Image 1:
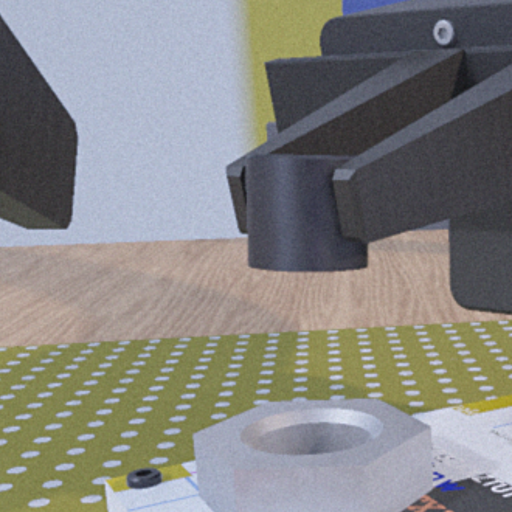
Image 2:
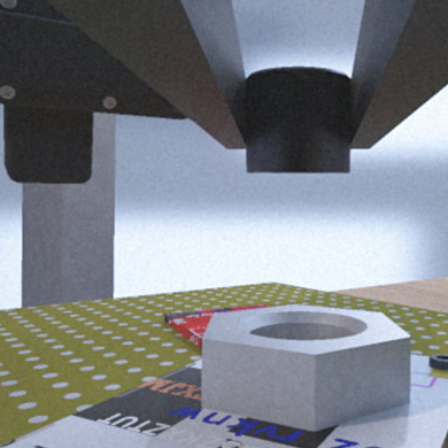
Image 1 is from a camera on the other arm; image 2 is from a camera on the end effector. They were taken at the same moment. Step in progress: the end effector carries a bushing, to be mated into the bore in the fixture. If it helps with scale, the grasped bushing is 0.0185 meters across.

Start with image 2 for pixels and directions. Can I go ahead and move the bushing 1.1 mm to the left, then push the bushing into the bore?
No. That move goes the wrong way. Tilt the bushing's top 4° away from the viewer, pivoting on its lower end. Shift the bushing 1.1 mm to the right. Then push it straight in.
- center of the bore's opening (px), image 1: (312, 430)
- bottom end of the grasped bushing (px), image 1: (308, 265)
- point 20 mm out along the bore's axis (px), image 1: (304, 309)
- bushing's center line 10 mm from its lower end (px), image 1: (308, 200)
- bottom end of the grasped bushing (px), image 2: (298, 173)
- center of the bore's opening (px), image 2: (302, 324)
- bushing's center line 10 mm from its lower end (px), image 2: (298, 116)
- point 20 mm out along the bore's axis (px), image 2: (304, 212)
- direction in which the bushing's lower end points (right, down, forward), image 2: [0.00, 1.00, 0.07]
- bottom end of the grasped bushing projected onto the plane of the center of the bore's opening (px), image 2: (296, 324)
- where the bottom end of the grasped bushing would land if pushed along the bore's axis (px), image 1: (318, 430)
